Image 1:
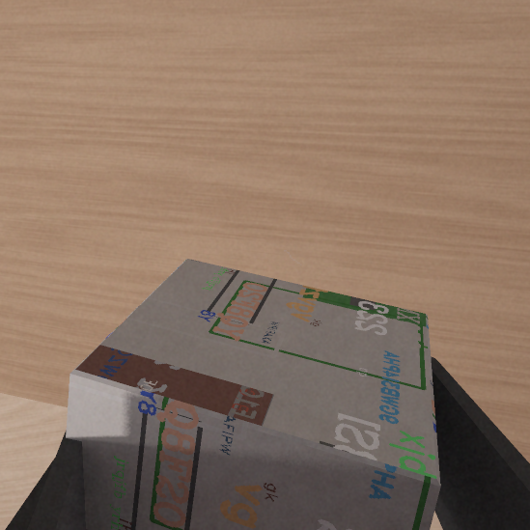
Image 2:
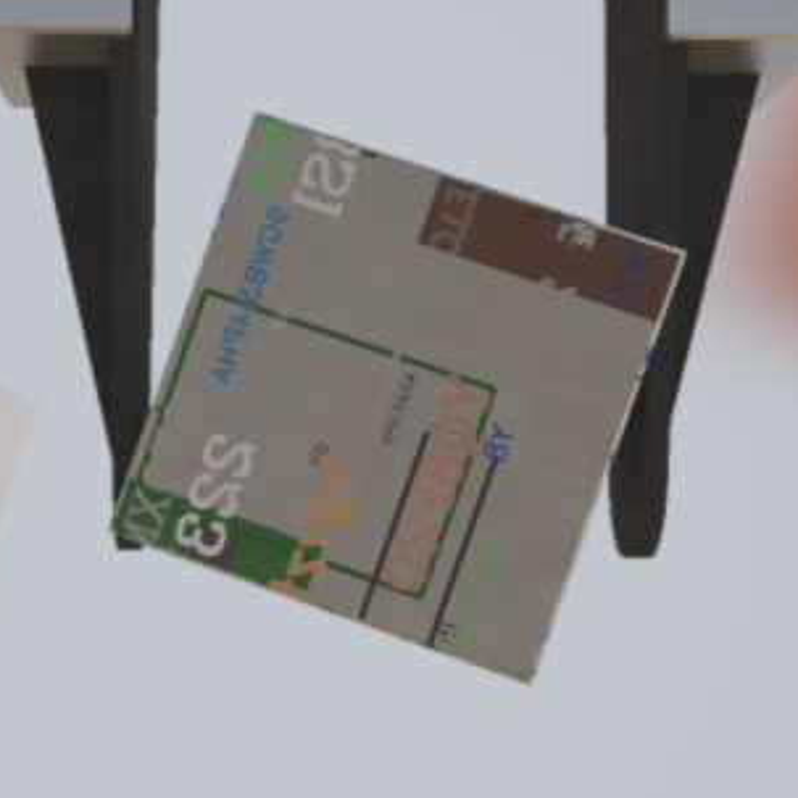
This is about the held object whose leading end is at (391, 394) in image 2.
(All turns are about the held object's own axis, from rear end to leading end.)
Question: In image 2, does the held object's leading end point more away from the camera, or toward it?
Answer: Toward
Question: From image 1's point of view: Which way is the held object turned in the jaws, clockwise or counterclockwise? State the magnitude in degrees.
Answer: 19 degrees clockwise
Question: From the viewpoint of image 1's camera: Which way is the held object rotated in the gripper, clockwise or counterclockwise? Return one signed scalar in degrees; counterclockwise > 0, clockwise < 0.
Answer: -19
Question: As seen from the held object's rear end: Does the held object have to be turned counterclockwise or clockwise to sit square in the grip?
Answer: Clockwise
